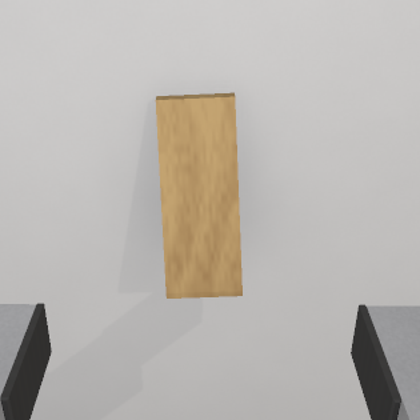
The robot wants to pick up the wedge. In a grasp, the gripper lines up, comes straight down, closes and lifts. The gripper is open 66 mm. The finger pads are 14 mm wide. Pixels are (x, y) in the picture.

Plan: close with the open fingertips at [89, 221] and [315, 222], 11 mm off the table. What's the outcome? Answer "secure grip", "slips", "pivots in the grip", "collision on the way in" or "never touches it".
secure grip
